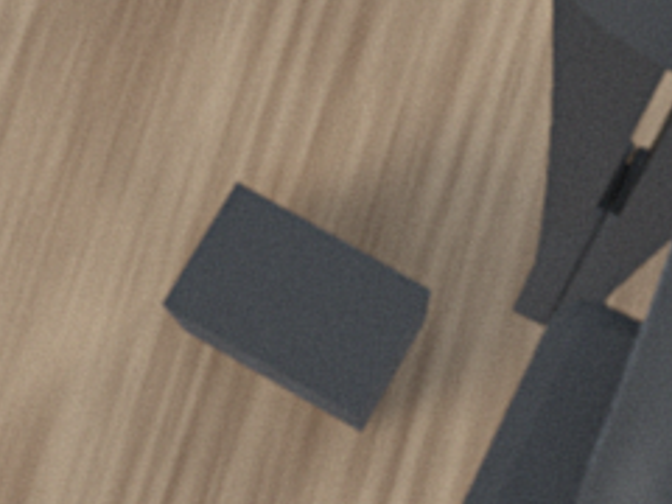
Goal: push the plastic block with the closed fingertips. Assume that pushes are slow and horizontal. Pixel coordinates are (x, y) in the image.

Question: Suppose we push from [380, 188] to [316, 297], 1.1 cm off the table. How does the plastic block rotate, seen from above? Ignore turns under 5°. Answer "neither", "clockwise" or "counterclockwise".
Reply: neither
